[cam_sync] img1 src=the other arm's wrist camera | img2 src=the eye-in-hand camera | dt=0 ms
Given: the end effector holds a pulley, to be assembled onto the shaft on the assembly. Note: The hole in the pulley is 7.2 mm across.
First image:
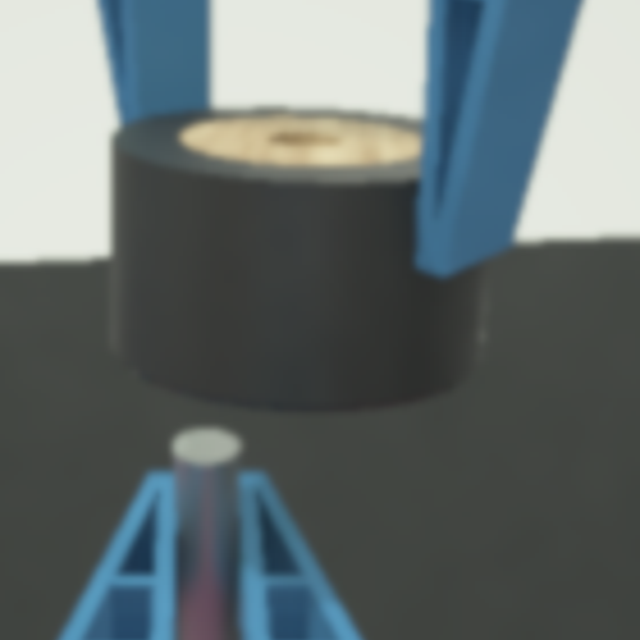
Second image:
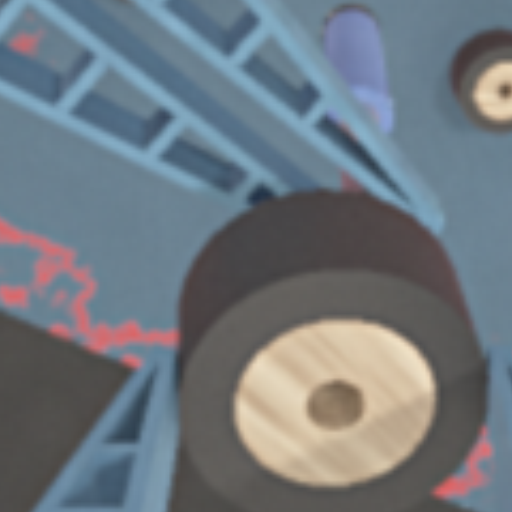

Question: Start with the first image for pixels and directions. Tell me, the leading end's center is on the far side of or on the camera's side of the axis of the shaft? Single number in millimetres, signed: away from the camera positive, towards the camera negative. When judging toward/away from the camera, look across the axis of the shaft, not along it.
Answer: -1

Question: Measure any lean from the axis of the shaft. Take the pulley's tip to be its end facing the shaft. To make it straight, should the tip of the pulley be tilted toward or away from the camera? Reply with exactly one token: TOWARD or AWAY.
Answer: AWAY

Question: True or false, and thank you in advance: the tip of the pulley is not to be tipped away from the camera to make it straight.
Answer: False

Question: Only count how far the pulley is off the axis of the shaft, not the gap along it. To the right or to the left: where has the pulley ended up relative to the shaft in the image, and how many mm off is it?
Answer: To the right, 9 mm

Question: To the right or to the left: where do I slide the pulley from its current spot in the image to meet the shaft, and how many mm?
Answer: To the left, 9 mm

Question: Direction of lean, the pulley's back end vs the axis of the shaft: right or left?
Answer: right

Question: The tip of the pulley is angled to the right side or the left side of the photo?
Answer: It is angled to the left side.

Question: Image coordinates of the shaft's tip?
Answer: (206, 446)

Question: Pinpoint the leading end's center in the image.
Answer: (294, 350)

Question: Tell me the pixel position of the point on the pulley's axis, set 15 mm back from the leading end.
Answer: (301, 201)

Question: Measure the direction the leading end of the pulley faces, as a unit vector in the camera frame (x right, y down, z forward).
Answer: [-0.02, 0.93, 0.36]

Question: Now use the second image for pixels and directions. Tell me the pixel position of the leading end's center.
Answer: (319, 312)

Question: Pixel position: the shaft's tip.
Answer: (368, 237)

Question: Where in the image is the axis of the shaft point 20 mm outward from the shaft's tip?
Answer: (374, 296)

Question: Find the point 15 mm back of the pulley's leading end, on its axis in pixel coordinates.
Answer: (330, 377)

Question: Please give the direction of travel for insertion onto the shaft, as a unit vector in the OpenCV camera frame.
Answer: [0.00, -0.38, 0.92]

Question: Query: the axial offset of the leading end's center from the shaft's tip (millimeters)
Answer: 12

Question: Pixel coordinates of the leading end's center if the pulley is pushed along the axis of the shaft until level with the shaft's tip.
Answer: (319, 277)

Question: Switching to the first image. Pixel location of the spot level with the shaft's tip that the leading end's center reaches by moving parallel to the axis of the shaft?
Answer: (292, 450)

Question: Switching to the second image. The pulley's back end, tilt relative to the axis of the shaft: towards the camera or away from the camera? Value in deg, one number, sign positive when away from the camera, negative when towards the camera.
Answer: 8
